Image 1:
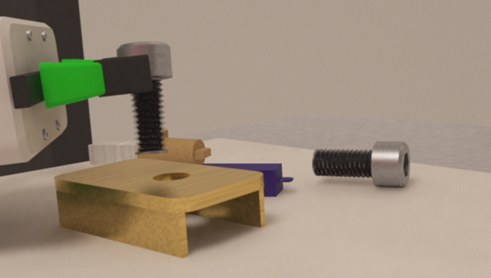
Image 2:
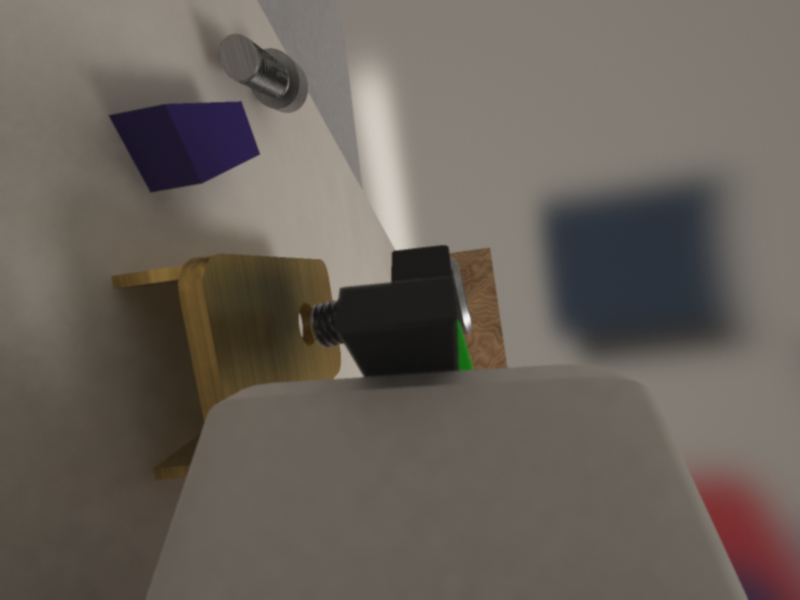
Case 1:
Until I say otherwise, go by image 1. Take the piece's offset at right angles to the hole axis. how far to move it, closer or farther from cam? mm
closer, 10.4 mm
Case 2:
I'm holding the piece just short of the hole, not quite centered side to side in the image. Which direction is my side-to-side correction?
Rightward.
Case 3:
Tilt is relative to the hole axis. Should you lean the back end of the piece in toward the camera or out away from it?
toward
